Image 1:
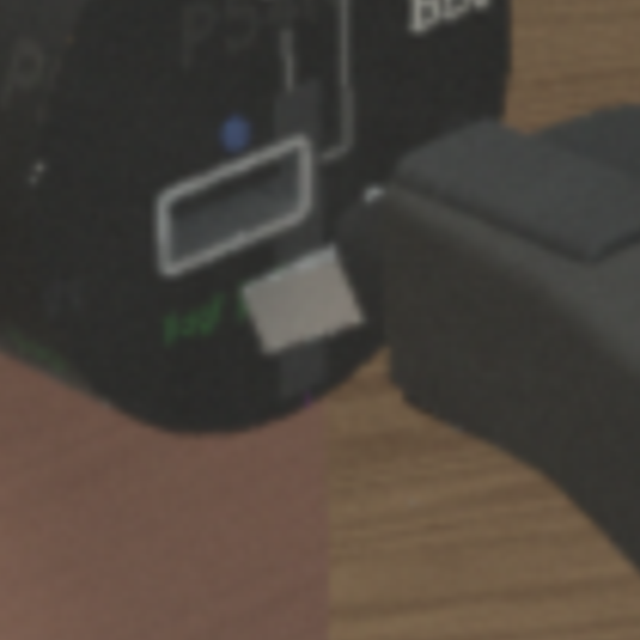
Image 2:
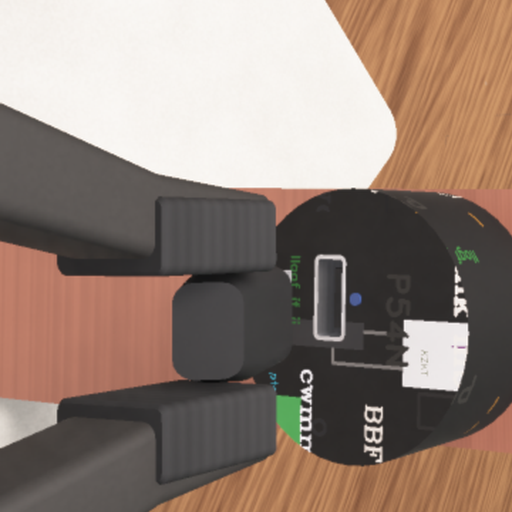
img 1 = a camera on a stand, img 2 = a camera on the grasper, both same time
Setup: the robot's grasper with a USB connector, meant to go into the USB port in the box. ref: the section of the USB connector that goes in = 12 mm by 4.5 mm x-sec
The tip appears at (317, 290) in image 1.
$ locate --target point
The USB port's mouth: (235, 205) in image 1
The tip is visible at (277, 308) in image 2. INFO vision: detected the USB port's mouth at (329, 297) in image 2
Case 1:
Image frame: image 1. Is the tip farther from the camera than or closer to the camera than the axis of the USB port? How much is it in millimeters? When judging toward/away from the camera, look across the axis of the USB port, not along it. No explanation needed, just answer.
4 mm farther
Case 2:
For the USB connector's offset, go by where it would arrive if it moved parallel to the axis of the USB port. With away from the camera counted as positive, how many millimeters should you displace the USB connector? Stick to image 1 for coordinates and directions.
-4 mm
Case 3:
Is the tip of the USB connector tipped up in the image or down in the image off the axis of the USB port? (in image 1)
down
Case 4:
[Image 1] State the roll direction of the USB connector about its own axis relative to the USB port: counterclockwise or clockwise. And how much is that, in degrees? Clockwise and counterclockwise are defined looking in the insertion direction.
2 degrees counterclockwise
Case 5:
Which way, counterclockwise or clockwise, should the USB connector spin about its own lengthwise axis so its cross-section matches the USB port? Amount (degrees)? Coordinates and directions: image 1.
2 degrees clockwise
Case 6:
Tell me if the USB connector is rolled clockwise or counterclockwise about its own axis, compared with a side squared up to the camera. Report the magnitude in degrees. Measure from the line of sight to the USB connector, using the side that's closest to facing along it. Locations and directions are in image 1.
6 degrees counterclockwise
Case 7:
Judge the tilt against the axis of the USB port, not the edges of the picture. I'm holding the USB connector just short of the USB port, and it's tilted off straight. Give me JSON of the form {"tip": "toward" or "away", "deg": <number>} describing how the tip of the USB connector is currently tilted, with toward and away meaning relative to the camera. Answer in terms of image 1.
{"tip": "away", "deg": 20}
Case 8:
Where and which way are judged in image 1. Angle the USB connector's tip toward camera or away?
toward
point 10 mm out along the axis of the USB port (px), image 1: (338, 252)
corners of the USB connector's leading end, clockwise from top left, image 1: (239, 290), (368, 229), (394, 290), (265, 352)
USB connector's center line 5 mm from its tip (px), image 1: (360, 276)
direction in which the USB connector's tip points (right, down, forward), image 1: [-0.60, 0.11, 0.79]
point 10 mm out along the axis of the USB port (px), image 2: (282, 302)
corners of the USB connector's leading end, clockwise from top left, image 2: (261, 270), (292, 270), (292, 346), (262, 347)
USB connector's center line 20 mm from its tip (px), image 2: (241, 320)
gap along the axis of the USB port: 6 mm
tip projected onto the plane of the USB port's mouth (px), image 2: (306, 305)
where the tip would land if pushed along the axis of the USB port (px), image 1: (253, 260)
